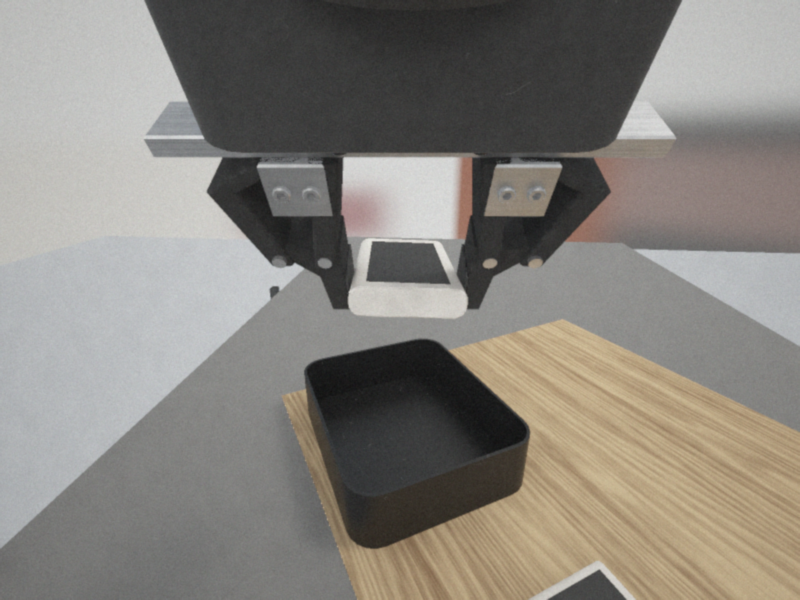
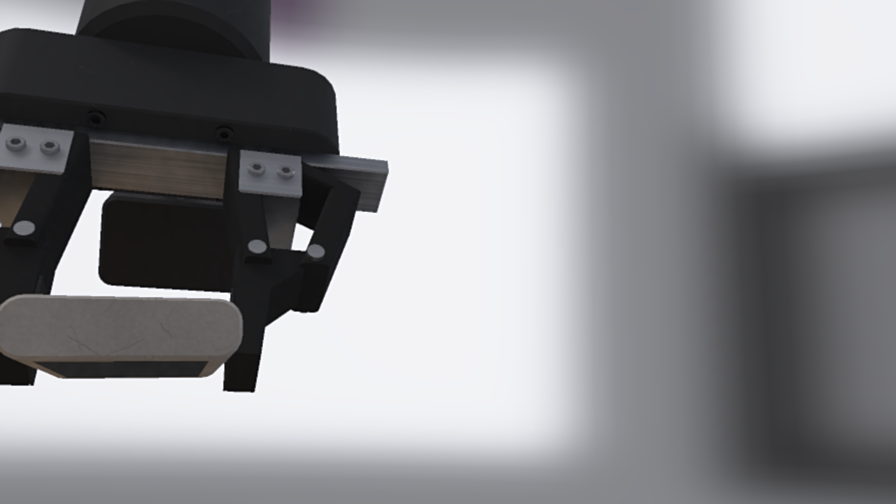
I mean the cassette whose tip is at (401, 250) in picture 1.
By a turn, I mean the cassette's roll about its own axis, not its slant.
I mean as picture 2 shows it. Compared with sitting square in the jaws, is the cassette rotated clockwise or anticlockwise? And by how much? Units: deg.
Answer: Anticlockwise, 2.6 degrees

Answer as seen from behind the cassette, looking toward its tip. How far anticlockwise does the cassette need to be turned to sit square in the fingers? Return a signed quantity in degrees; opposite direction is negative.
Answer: 2.6

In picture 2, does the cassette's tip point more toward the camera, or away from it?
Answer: Toward

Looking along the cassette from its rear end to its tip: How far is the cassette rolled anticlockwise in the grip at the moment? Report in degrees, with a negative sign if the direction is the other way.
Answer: -2.6

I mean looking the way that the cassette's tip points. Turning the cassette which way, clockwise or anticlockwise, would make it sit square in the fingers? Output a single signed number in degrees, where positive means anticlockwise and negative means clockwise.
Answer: 2.6
